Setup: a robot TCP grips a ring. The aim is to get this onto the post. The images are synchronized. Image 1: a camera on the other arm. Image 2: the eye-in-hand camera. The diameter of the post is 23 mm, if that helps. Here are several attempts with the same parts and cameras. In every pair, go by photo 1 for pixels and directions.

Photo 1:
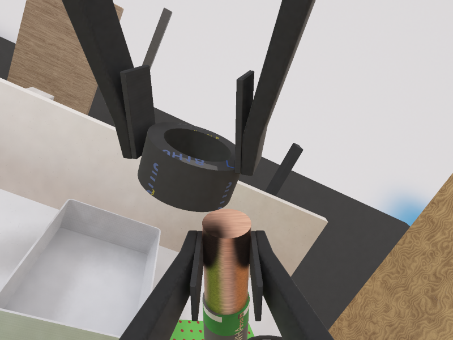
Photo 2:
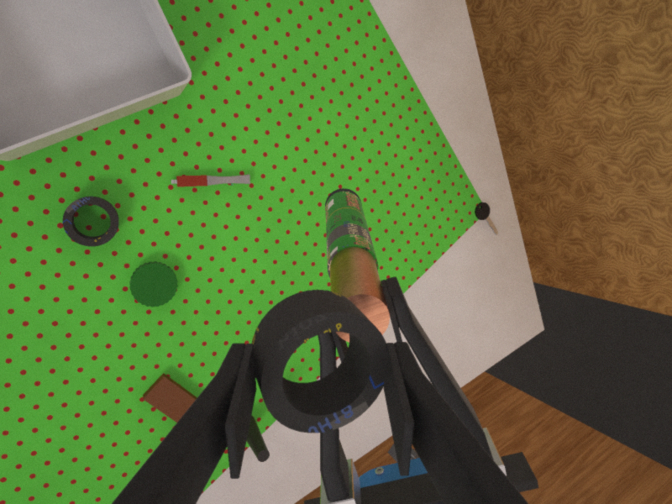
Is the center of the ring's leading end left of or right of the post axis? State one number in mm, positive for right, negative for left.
-18.4
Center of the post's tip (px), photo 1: (226, 222)
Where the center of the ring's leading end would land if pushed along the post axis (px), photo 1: (187, 215)

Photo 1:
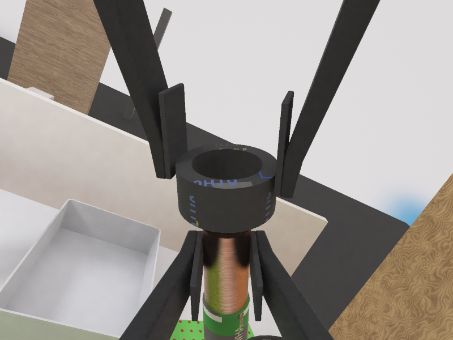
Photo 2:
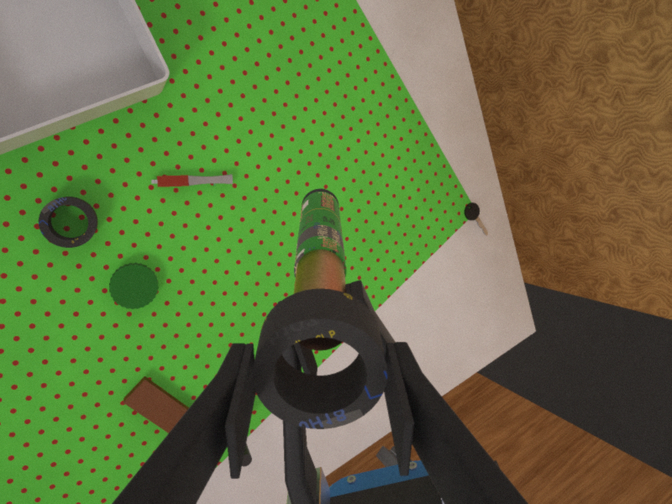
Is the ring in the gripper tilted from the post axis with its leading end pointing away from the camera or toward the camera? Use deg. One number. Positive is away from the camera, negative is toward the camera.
0.0
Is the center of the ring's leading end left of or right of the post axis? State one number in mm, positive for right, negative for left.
0.0
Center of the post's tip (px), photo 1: (226, 222)
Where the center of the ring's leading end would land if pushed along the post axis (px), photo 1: (226, 222)

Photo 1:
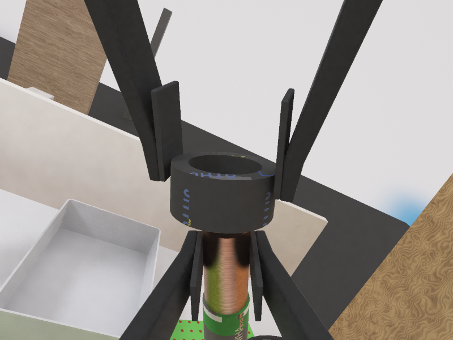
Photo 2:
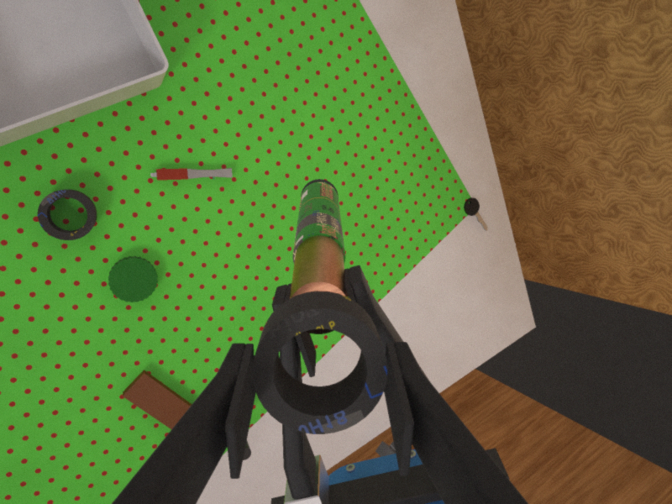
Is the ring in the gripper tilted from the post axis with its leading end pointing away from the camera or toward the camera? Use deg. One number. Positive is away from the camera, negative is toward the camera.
-10.9
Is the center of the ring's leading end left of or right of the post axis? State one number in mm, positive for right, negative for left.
-2.2
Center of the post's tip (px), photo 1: (226, 222)
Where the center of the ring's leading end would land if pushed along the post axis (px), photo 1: (221, 234)
